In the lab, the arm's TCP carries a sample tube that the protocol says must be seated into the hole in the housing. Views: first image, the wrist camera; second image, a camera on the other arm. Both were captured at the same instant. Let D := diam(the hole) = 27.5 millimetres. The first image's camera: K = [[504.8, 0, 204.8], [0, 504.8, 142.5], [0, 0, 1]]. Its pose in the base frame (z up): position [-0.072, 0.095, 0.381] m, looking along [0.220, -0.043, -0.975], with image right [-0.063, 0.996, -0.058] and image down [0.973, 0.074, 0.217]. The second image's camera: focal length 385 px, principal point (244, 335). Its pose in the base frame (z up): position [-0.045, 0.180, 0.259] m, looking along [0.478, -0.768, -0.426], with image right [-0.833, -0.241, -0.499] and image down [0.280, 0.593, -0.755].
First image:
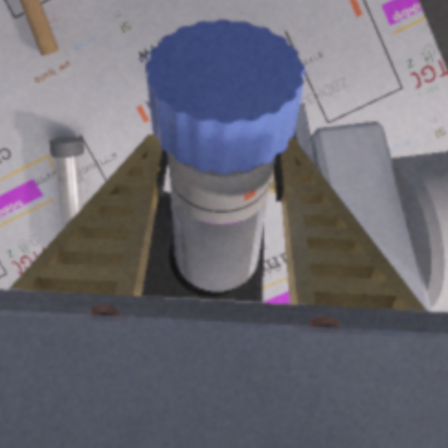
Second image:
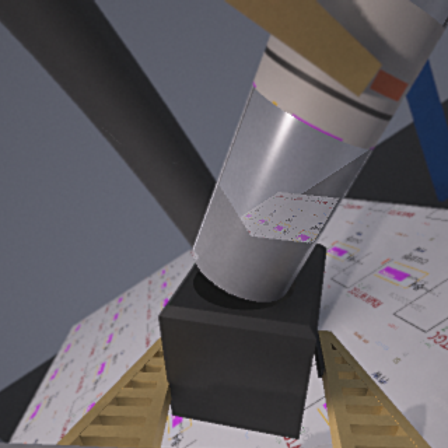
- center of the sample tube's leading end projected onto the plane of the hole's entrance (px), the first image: (216, 255)
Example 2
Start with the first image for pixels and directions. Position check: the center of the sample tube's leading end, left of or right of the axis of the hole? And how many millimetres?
2.2 mm right
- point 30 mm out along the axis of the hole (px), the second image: (247, 162)
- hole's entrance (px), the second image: (244, 281)
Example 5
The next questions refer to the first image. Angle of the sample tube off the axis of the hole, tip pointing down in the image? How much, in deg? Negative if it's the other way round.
+22
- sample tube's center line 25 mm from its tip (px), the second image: (284, 179)
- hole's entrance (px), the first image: (209, 253)
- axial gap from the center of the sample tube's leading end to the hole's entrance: 4.5 mm
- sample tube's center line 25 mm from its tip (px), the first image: (218, 210)
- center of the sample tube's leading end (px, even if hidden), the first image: (216, 253)
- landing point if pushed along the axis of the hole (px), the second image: (240, 285)
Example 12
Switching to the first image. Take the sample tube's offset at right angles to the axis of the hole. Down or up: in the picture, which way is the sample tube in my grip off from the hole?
down
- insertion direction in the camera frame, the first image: [0.02, 0.34, 0.94]
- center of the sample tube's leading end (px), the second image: (240, 269)
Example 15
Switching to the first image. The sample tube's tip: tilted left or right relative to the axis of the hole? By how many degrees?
1 degree left
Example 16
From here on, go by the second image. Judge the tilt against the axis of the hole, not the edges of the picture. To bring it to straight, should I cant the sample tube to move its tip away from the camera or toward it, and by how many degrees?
Tip toward the camera, 5°
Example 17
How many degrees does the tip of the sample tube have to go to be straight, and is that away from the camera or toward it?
5°, toward the camera
